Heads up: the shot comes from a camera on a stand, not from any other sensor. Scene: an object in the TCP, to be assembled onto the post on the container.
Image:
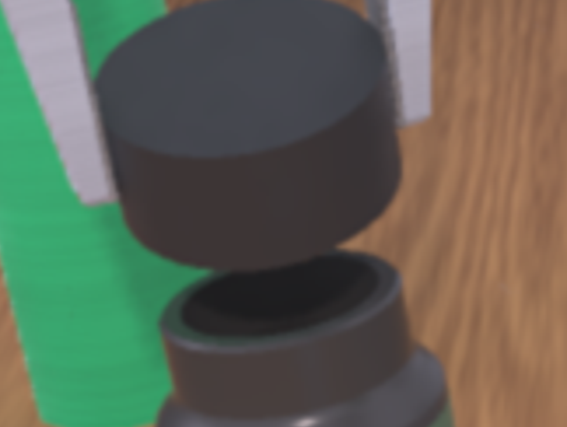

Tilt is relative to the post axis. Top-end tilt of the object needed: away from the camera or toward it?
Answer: The top end needs tilting 16° away from the camera.

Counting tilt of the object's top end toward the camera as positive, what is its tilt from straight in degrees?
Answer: 16°

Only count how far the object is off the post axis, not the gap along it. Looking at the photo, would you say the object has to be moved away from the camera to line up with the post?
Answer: Yes

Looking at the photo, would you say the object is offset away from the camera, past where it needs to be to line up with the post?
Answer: No
